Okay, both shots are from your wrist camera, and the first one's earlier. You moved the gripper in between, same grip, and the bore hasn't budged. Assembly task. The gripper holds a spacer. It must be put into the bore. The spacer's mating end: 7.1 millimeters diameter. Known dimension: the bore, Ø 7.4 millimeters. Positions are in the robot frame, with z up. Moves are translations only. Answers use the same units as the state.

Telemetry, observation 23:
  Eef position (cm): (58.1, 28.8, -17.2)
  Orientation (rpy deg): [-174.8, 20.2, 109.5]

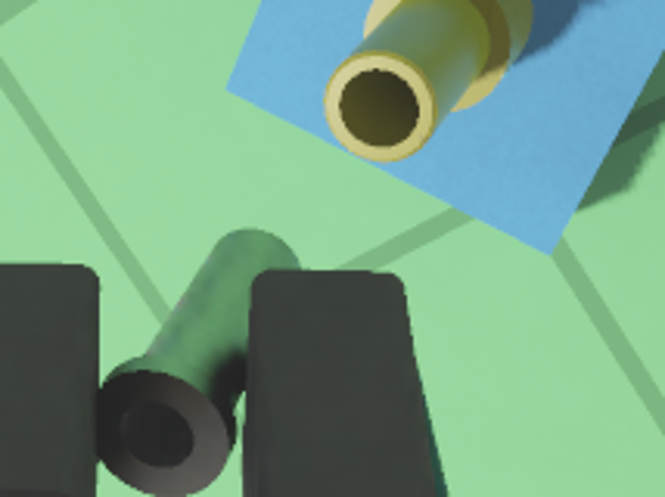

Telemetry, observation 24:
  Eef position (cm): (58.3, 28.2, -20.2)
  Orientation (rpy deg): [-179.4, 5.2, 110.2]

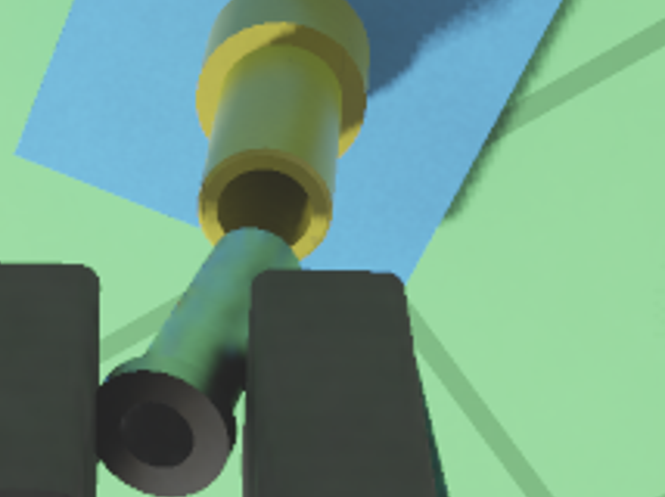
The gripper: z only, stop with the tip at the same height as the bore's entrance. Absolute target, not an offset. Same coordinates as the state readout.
(58.3, 28.2, -21.2)
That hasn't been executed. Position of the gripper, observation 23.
(58.1, 28.8, -17.2)
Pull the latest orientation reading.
[-179.4, 5.2, 110.2]
